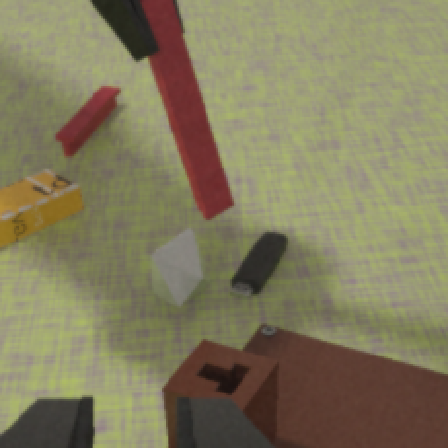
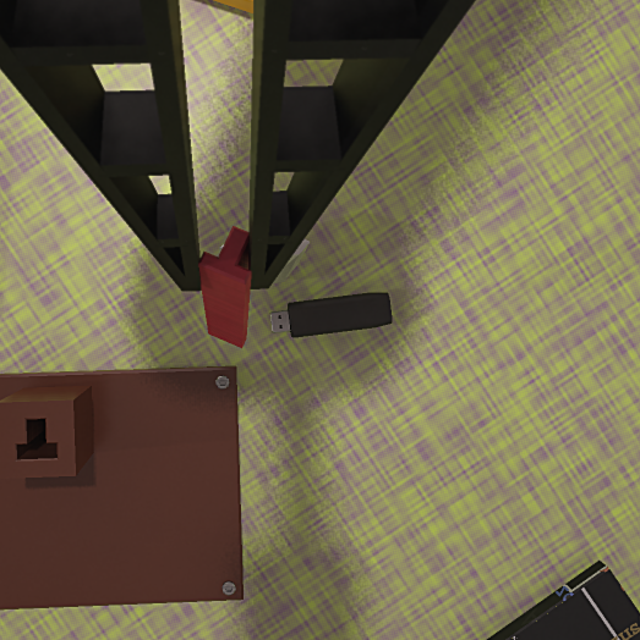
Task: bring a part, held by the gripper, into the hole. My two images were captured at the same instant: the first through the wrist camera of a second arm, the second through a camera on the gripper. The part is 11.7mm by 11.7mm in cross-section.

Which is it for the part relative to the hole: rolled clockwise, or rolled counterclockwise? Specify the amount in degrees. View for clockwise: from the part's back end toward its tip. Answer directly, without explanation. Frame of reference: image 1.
clockwise, 26 degrees

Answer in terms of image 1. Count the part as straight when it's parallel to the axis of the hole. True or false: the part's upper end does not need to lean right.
false

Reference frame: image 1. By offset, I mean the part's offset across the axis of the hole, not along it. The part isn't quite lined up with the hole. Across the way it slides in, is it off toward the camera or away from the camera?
away

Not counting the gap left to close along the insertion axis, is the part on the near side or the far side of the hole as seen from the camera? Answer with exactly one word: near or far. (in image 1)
far

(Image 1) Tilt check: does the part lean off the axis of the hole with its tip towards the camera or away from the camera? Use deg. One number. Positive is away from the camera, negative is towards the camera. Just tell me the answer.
-8

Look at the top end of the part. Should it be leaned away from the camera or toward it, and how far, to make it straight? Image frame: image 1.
Toward the camera, 8 degrees
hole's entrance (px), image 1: (220, 374)
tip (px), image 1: (213, 211)
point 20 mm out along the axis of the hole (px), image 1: (218, 318)
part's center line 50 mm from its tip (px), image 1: (166, 66)
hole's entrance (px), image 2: (36, 439)
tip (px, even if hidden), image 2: (232, 325)
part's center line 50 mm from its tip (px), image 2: (232, 278)
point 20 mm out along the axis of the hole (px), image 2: (18, 454)
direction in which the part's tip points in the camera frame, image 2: [-0.01, 0.28, 0.96]
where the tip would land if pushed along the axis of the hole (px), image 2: (232, 323)
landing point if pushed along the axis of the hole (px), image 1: (214, 239)
